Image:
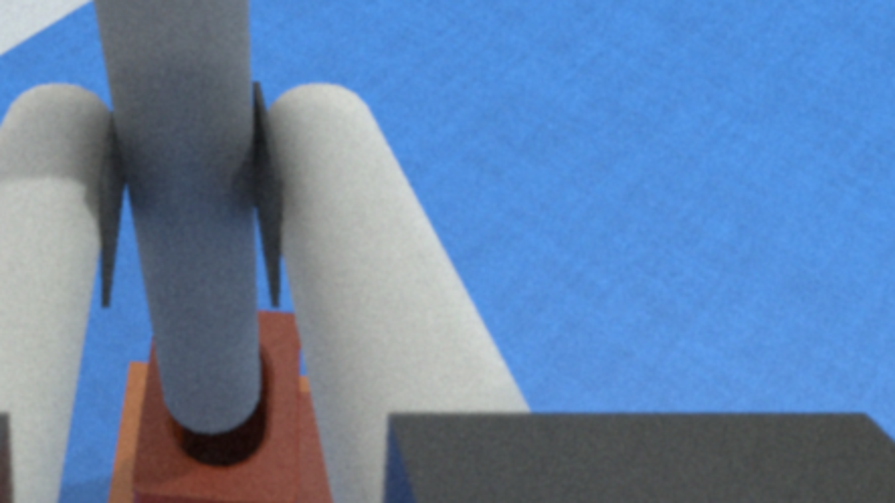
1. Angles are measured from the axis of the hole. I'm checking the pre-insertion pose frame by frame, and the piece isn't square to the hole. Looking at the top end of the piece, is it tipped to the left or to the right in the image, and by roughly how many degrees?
To the left, about 2°
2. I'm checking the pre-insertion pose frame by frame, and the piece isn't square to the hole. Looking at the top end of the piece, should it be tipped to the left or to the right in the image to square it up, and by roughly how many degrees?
To the right, about 2°
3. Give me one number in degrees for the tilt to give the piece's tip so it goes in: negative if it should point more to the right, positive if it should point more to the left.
+2°
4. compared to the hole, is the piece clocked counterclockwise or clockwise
counterclockwise
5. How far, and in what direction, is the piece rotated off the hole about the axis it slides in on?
6 degrees counterclockwise
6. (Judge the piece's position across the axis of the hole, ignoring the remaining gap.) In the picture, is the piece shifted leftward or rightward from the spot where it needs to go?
It's shifted leftward.
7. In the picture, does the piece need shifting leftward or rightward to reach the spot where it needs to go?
It needs shifting rightward.
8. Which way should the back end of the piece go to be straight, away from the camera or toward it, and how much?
Away from the camera, 3 degrees.
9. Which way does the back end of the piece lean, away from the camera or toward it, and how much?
Toward the camera, 3 degrees.
